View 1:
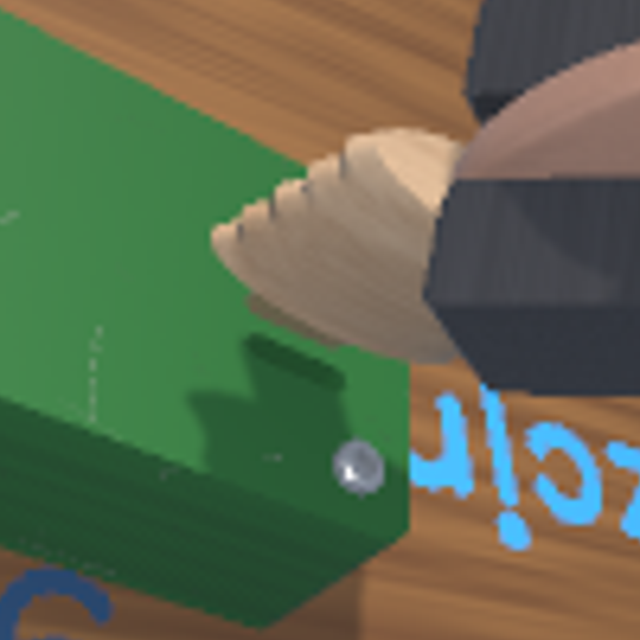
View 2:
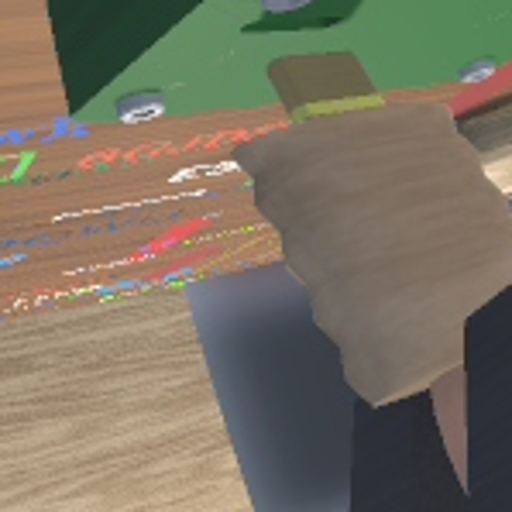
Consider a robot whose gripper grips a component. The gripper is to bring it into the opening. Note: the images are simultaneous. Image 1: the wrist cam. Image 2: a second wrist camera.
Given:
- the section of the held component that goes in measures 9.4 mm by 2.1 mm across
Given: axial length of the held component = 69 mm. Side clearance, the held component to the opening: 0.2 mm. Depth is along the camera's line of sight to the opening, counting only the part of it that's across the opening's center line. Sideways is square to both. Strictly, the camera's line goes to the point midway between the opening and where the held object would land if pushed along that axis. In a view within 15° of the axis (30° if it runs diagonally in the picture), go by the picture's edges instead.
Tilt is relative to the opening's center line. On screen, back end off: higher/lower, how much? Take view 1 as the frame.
Lower, 8°
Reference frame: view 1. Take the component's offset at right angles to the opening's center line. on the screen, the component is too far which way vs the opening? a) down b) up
b
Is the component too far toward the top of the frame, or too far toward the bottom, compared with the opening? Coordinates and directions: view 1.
Too far toward the top
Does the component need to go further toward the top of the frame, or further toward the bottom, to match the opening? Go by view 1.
Further toward the bottom
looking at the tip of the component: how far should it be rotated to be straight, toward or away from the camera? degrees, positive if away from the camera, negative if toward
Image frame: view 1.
-14°
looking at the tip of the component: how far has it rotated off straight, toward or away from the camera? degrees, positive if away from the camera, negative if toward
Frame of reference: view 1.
+14°
